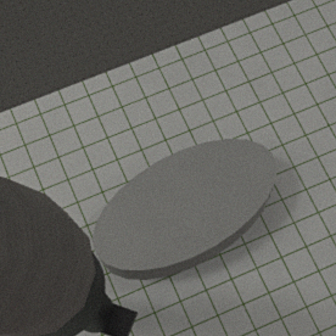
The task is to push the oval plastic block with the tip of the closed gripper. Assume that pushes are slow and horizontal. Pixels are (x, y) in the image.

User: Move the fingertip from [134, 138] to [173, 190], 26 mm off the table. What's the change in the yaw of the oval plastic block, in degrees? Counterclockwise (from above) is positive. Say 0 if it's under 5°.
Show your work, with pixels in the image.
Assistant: In the image, it goes mostly down.
The center of mass is at [186, 209].
The push's line passes through the center of mass.
Pushing down, through the center of mass, slides it with almost no turn.
Answer: 0
